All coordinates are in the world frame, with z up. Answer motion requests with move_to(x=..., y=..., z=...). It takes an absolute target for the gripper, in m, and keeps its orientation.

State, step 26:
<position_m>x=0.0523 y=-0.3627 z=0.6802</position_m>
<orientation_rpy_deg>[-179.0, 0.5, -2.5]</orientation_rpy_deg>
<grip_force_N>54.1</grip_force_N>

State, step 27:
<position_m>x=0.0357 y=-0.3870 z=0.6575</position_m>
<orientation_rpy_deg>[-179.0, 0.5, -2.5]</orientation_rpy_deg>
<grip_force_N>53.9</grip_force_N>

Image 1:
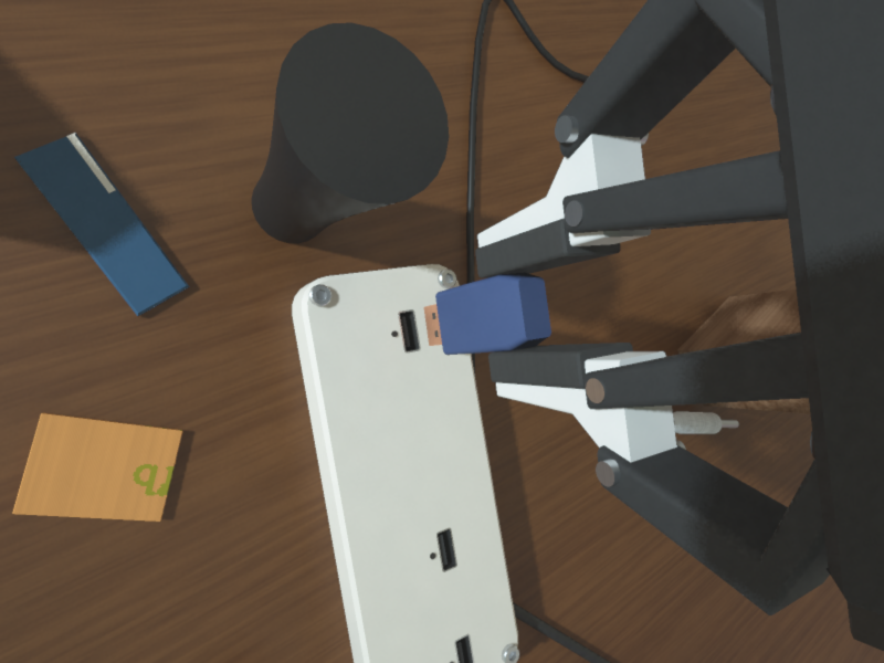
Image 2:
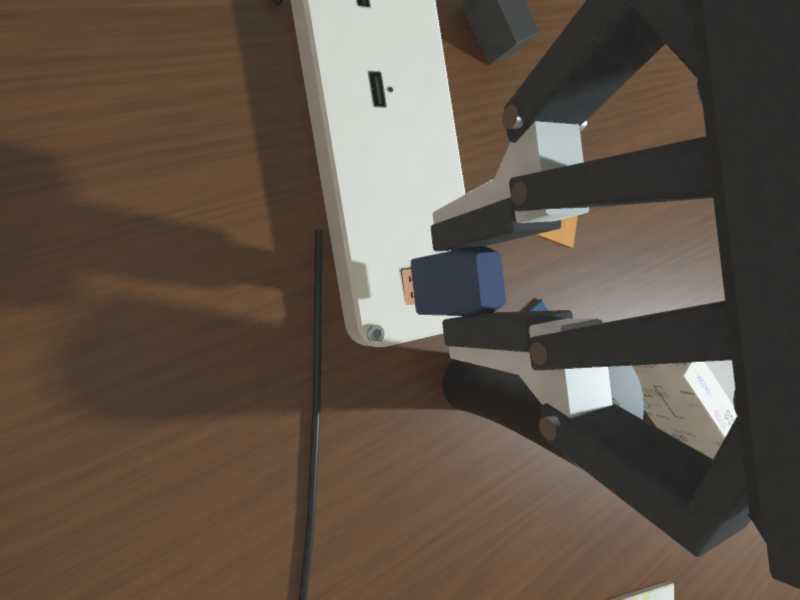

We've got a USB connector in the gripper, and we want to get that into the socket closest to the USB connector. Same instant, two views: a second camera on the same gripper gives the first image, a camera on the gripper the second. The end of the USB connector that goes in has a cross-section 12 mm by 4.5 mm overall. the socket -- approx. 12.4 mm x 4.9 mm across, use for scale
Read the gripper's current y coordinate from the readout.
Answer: -0.3870 m
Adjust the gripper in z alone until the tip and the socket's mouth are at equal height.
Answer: move_to(x=0.0357, y=-0.3870, z=0.6495)
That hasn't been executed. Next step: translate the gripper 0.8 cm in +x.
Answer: move_to(x=0.0437, y=-0.3870, z=0.6575)
